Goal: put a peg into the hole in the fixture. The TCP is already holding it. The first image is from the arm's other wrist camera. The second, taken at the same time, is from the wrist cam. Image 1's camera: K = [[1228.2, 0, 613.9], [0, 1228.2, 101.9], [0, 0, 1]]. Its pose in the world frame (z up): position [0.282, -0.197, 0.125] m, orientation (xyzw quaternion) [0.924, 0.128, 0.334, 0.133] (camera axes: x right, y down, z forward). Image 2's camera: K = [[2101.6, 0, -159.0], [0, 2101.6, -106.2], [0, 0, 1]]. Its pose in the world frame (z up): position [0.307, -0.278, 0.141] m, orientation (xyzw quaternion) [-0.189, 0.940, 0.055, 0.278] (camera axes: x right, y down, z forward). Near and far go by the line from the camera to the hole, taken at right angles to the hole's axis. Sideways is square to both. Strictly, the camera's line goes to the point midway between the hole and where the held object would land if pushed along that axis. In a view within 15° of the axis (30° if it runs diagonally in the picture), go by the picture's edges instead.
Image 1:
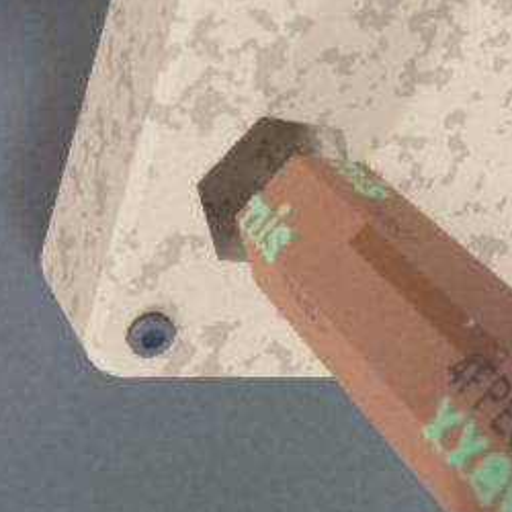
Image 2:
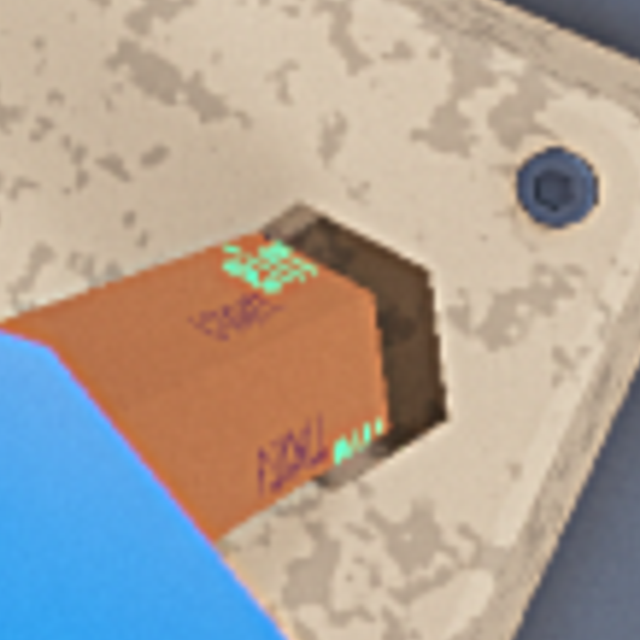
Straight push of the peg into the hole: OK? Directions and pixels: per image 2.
Yes. It's lined up and straight, so slide it straight in.
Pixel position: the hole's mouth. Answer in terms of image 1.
(281, 193)
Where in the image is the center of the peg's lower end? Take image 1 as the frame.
(310, 222)
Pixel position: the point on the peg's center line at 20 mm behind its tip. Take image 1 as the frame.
(407, 319)
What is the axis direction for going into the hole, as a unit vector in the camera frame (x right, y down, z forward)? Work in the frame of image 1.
[-0.58, -0.33, 0.74]
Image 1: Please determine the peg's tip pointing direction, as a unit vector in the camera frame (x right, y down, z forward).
[-0.58, -0.33, 0.74]
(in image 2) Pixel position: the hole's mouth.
(316, 346)
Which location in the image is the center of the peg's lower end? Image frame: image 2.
(271, 361)
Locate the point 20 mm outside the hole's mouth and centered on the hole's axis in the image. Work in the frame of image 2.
(181, 413)
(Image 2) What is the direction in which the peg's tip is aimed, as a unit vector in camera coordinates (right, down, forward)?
[0.54, 0.00, 0.84]
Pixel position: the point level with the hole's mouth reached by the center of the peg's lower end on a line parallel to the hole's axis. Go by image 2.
(312, 341)
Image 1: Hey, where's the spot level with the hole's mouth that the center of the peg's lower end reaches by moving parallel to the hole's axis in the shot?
(283, 195)
